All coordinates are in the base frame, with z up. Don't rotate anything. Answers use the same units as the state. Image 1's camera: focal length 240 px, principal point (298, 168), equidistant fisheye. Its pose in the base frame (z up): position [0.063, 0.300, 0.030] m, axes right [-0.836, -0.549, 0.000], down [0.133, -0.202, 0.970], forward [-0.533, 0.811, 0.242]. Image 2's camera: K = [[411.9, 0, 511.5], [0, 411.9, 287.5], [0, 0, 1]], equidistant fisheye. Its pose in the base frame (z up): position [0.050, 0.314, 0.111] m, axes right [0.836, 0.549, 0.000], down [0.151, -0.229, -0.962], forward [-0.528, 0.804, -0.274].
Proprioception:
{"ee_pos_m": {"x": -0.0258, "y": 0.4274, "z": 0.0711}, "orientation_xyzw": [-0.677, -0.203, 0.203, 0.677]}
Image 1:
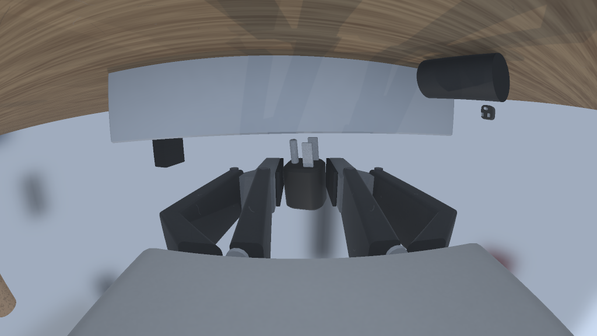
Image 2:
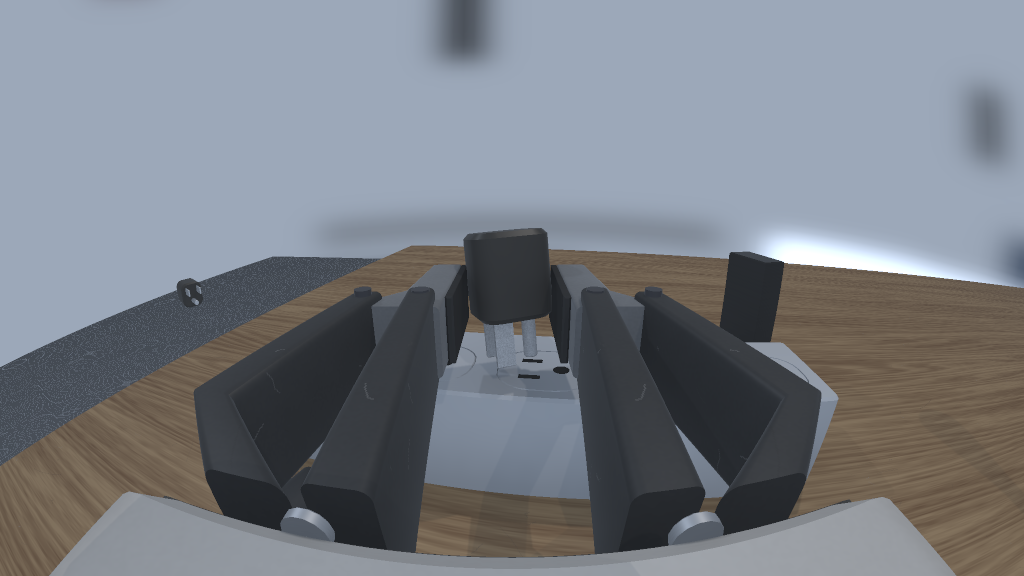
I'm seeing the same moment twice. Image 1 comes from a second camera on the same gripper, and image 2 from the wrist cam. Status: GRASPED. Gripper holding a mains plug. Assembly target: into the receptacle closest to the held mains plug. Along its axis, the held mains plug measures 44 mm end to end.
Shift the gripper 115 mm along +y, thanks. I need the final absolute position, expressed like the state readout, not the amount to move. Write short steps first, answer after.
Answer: Now at {"x": -0.0258, "y": 0.4274, "z": 0.0711}
Move by {"x": 0.0000, "y": 0.1150, "z": 0.0000}
x: -0.0258 + 0.0000 = -0.0258
y: 0.4274 + 0.1150 = 0.5424
z: 0.0711 + 0.0000 = 0.0711
=> {"x": -0.0258, "y": 0.5424, "z": 0.0711}
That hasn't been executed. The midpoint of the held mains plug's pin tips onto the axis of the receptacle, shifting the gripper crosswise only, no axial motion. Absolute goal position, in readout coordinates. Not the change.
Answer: {"x": -0.0182, "y": 0.4354, "z": 0.0711}
